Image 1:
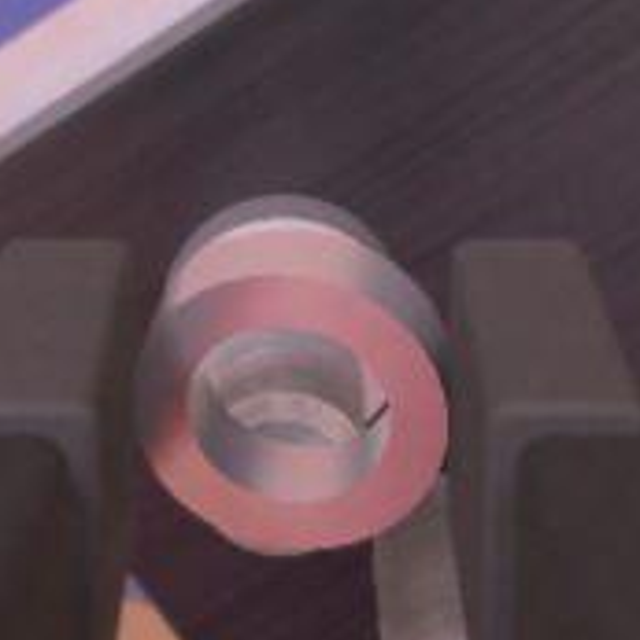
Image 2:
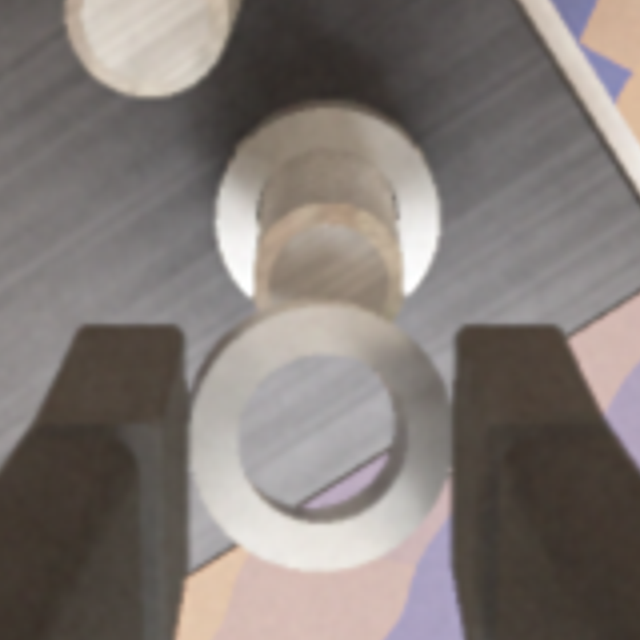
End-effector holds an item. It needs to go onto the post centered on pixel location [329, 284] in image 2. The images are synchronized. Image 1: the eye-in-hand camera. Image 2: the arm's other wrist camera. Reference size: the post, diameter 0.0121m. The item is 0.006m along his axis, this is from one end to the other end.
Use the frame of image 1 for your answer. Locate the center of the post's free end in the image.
(281, 484)
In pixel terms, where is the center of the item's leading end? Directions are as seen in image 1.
(301, 362)
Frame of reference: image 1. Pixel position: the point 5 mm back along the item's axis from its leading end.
(290, 407)
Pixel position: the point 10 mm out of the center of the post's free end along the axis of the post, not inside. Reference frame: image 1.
(281, 562)
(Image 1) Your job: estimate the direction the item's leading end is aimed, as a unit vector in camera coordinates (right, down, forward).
[0.14, -0.30, 0.94]
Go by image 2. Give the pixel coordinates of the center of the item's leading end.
(312, 426)
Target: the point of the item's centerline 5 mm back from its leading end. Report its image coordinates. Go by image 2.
(321, 437)
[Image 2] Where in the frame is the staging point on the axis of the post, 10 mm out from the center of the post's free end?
(329, 317)
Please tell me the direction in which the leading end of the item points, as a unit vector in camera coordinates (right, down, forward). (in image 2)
[-0.14, -0.15, 0.98]
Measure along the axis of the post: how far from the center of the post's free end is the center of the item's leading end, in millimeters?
4 mm
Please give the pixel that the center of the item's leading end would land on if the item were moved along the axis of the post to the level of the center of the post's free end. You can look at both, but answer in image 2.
(312, 412)
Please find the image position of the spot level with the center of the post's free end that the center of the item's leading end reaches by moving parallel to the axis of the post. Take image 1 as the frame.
(300, 340)
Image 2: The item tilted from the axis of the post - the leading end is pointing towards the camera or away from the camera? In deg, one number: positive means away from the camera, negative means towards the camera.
9
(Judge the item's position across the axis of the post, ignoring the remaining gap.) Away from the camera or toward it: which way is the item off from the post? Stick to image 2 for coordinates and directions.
away
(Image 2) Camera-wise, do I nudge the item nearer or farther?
nearer
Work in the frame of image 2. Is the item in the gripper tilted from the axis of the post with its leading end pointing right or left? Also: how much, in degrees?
Left, 8 deg
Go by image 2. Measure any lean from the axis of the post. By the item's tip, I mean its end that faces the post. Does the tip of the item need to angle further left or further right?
Further right
